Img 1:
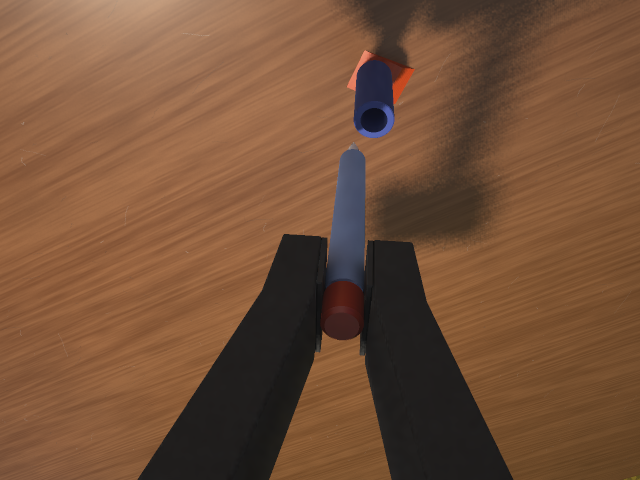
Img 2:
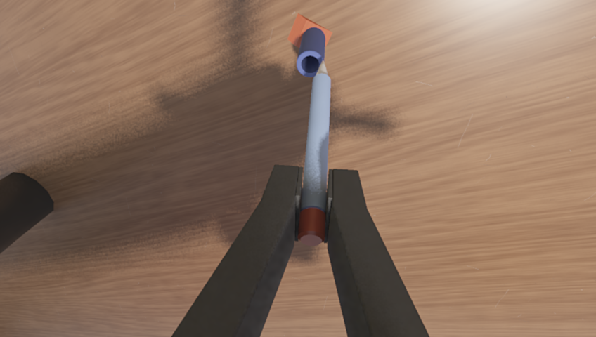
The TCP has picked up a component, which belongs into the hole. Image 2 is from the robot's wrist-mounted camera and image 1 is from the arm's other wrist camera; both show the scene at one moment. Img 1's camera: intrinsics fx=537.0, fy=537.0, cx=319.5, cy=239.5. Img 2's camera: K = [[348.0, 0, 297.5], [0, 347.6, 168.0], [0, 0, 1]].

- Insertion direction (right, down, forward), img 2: [0.08, -0.63, 0.77]
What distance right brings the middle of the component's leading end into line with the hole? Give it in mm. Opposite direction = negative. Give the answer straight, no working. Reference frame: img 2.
-7.3
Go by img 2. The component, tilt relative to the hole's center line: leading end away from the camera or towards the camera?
Towards
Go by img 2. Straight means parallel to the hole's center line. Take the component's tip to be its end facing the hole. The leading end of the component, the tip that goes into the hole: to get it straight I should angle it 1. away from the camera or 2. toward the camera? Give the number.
1
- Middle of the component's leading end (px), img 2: (323, 61)
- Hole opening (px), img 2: (310, 64)
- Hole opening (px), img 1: (373, 120)
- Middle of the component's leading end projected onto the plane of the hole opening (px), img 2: (323, 55)
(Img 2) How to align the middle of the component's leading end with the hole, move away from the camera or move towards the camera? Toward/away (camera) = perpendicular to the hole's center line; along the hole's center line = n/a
Away
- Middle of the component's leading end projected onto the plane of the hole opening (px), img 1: (354, 132)
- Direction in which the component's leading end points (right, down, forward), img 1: [0.08, -0.50, 0.86]
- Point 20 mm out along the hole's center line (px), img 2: (308, 78)
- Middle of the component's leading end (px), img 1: (353, 143)
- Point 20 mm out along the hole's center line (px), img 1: (373, 144)
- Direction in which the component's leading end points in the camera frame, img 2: [0.08, -0.75, 0.66]
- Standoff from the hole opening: 8.9 mm
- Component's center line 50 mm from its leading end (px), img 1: (350, 196)
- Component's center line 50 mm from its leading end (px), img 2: (319, 118)
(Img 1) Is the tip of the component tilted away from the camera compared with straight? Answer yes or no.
yes
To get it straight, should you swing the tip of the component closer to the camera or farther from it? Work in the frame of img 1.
closer
